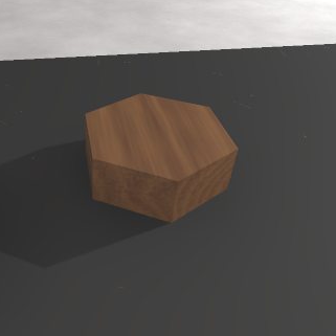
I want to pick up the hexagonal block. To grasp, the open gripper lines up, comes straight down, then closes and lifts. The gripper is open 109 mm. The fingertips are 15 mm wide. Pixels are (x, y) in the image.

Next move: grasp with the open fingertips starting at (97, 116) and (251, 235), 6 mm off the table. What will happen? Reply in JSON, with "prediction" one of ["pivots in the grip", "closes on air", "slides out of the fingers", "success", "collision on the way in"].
{"prediction": "success"}
